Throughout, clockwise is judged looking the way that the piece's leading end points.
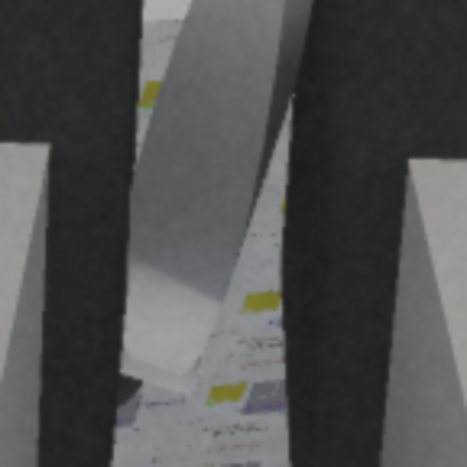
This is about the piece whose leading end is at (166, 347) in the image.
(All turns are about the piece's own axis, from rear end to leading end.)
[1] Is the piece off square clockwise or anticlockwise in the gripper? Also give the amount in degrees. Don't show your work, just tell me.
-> clockwise, 16°

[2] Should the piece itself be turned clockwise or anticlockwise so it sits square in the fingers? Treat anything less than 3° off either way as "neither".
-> anticlockwise
